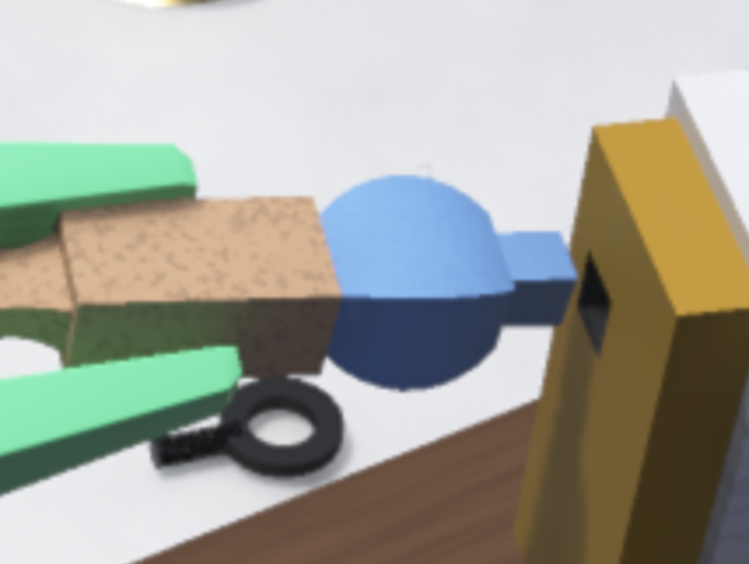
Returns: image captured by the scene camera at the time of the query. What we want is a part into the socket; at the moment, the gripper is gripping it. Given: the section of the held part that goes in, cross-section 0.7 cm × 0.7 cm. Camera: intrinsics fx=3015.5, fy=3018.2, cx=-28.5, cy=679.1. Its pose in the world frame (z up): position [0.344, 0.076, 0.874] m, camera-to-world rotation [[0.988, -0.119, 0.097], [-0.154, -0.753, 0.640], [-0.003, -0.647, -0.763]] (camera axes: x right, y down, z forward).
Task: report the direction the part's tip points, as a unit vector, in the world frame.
[1.00, -0.02, -0.09]

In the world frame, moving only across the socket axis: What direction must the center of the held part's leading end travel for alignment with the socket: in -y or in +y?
-y

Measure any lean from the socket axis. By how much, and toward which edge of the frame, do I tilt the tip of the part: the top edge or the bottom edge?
4.4° toward the top edge

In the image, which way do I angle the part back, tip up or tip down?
Tip up

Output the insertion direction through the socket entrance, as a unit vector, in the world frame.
[1.00, 0.00, 0.00]

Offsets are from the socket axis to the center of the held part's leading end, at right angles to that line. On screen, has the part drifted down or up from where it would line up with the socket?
Up

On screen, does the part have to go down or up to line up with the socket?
Down

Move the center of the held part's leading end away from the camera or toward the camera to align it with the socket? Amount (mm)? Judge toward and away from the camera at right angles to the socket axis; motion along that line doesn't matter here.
Toward, 1 mm

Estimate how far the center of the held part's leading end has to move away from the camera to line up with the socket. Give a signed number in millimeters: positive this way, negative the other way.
-1

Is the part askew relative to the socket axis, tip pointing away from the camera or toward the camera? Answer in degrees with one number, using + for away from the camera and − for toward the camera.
2.9

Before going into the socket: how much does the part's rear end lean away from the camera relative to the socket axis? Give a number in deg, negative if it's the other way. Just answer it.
-2.9

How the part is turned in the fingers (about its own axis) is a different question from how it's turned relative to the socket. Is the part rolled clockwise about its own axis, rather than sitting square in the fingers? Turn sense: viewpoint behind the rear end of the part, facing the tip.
No

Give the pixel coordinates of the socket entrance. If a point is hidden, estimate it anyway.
[593, 304]

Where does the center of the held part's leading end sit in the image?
[561, 278]

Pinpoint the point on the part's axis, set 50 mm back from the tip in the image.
[89, 292]

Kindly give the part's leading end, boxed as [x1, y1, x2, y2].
[545, 230, 578, 326]

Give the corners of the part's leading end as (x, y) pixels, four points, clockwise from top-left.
[561, 230], [578, 278], [561, 326], [545, 278]

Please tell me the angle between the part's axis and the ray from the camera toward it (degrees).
69.9°

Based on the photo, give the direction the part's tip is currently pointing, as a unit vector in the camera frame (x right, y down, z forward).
[0.99, -0.05, 0.15]

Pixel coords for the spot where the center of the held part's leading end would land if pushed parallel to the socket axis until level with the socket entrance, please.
[588, 275]

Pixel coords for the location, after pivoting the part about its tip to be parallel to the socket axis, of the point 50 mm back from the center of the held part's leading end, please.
[87, 330]
